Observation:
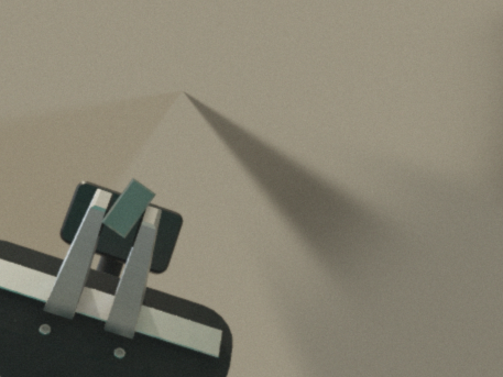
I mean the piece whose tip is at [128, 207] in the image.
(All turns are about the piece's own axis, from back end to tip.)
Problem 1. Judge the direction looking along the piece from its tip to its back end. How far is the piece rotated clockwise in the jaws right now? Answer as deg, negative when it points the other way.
17
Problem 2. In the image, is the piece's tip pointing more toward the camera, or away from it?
Toward
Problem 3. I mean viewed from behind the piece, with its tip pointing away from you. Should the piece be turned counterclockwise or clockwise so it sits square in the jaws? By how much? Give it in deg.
17° clockwise
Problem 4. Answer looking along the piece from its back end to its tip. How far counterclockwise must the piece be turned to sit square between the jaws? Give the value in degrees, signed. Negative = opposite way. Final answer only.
-17
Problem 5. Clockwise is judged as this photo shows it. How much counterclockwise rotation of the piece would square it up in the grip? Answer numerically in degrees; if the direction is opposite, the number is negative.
17
